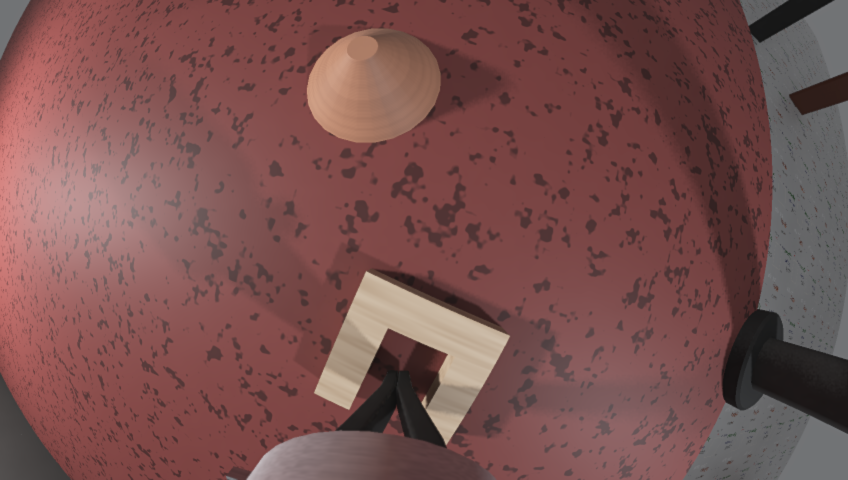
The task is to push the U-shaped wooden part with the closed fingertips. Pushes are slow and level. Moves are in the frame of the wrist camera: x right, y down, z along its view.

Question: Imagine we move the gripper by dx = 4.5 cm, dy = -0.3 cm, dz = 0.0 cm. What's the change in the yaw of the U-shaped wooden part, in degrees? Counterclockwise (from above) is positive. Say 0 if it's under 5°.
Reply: 27
